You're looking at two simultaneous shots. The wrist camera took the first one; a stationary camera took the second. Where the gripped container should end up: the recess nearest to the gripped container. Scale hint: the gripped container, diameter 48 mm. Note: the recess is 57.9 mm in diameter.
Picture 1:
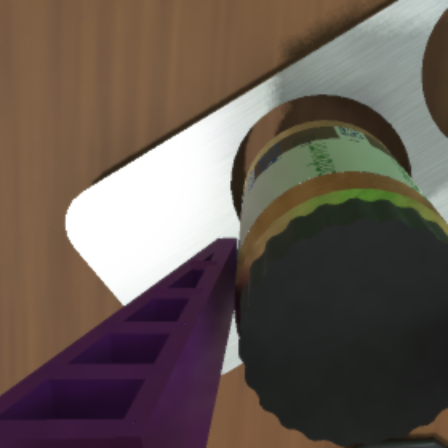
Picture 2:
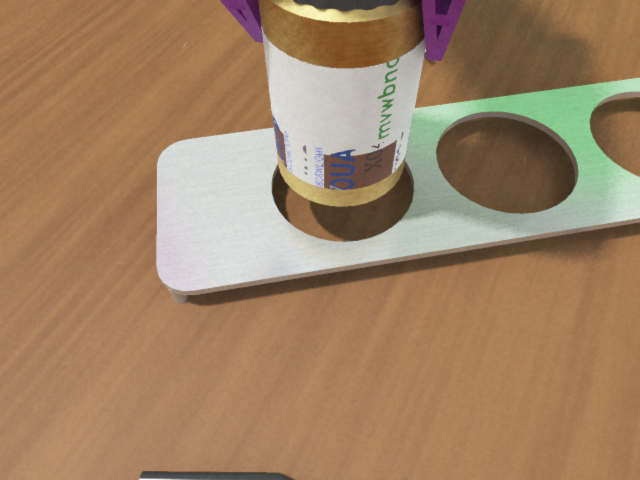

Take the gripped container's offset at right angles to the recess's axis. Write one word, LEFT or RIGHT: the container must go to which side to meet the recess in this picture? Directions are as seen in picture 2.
RIGHT
